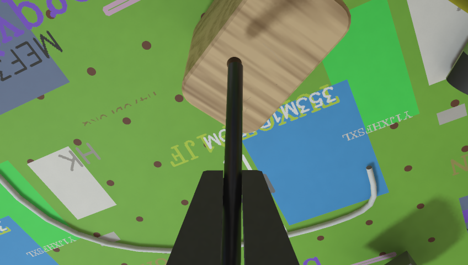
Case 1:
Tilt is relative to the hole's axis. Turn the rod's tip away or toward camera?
away
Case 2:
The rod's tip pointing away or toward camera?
toward
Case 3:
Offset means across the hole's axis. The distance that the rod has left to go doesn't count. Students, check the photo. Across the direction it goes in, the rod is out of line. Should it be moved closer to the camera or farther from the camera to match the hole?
Farther
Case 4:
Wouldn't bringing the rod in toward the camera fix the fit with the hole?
No
